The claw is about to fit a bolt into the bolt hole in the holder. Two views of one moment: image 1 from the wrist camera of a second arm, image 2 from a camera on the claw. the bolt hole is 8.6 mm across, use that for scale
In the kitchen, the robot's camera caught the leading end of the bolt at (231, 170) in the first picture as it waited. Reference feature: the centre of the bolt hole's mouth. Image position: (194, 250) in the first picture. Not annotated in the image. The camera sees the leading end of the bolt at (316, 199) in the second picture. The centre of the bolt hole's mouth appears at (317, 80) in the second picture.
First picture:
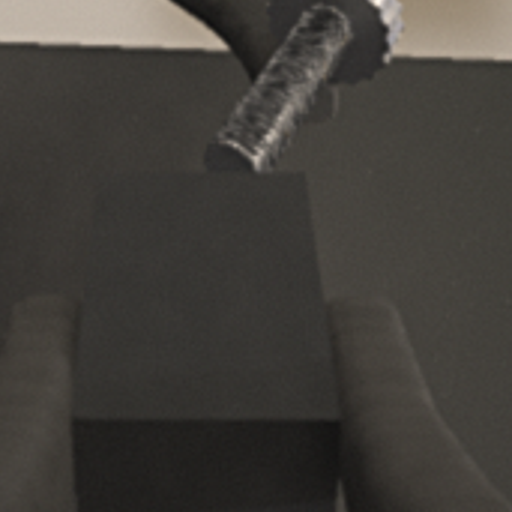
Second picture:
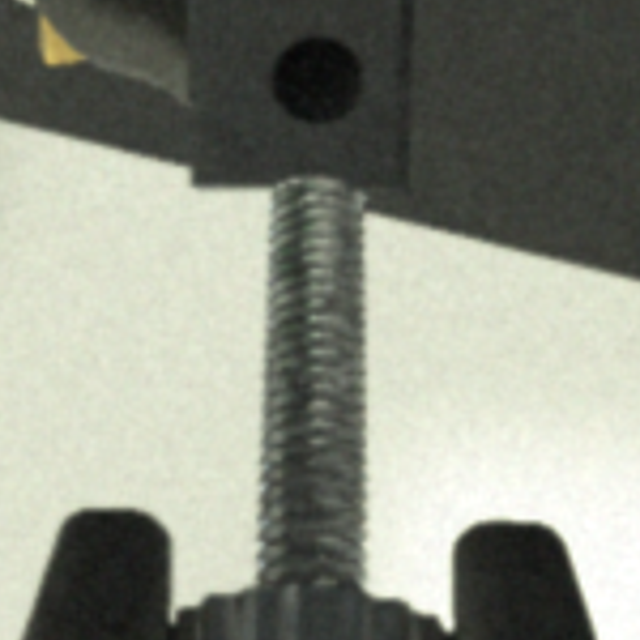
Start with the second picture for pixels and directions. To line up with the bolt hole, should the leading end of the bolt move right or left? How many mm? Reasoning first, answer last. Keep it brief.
Tip at (316, 199), bolt hole at (317, 80)
Gap along the axis ≈ 12.2 mm
Pushed straight in, it lands at (316, 127)
Its miss has a component of 1.2 px left
Scale that way ≈ 11.17 px/mm
Offset = 1.2 / 11.17 = 0.1 mm
Final answer: right, 0.1 mm

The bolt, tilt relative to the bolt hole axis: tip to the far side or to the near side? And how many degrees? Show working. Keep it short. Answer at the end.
Tip at (316, 199)
30 mm back along its center line: (311, 598)
If it were straight, that would be at (316, 456)
The difference has a component of 180.9 px to the far side
At about 13.06 px/mm, that's 180.9 / 13.06 = 13.9 mm
Its tail end leans asin(13.9 / 30) = 28° that way, so its tip points to the near side
Final answer: near side, 28°

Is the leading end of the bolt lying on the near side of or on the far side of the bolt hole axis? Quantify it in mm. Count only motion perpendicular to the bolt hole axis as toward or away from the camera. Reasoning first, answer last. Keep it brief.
The second picture: tip at (316, 199), bolt hole at (317, 80)
The first picture: tip at (231, 170), bolt hole at (194, 250)
Let g be the gap along the axis, d the offset away from the second picture's camera, and s the offset to the right in the second picture
s ≈ -0.1 mm
In the second picture it looks 9.5 mm out along the axis: 0.45 g + 0.9 d = 9.5
In the first picture it looks 8.7 mm out along the axis: 0.71 g - 0.7 s = 8.7
Solving: g = 12.2 mm, d = 4.5 mm
Final answer: far side, 4.5 mm

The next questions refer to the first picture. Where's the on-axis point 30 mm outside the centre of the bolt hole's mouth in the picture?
(193, 78)

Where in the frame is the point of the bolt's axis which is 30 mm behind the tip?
(320, 37)

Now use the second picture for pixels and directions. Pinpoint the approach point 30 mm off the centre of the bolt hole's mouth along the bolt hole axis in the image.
(318, 277)

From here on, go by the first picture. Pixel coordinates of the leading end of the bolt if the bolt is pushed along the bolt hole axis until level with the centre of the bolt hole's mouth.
(235, 249)
